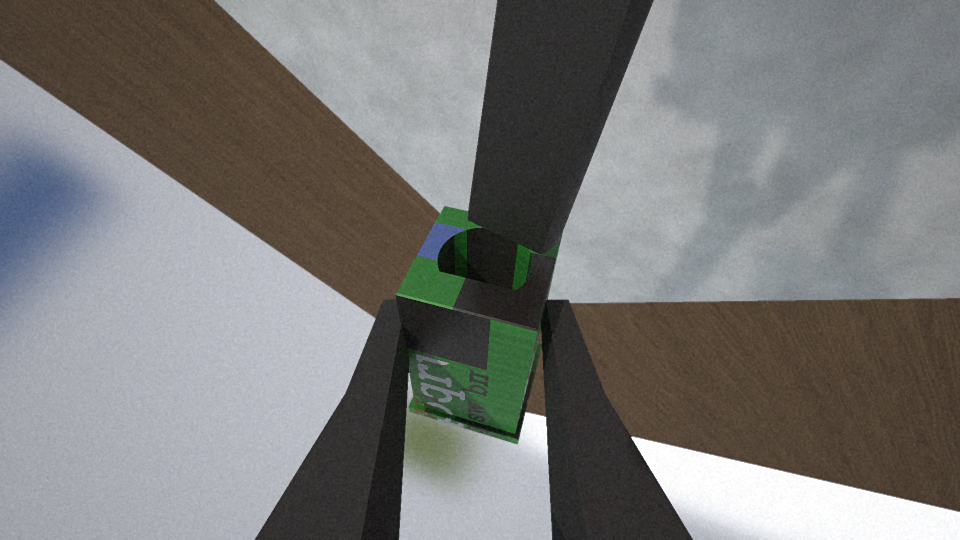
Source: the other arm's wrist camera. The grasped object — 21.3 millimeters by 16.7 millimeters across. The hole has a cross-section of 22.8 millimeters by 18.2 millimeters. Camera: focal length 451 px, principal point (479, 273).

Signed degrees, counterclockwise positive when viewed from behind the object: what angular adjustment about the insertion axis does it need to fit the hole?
+10.8

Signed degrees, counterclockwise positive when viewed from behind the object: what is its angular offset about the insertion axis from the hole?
-10.8

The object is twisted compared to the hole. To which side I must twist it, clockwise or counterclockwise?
Counterclockwise

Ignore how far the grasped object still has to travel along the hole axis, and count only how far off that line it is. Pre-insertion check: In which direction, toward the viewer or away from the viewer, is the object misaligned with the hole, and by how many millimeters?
Away from the viewer, 2.0 mm

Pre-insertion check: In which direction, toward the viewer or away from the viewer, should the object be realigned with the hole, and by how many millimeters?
Toward the viewer, 2.0 mm

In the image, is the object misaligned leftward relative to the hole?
No

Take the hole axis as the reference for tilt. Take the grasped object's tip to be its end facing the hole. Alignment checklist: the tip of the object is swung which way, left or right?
left

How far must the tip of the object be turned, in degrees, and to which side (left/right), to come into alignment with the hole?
5.6 degrees, right

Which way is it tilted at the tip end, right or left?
left

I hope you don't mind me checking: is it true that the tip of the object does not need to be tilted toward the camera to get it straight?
No

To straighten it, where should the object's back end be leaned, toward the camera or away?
It should be leaned away from the camera.
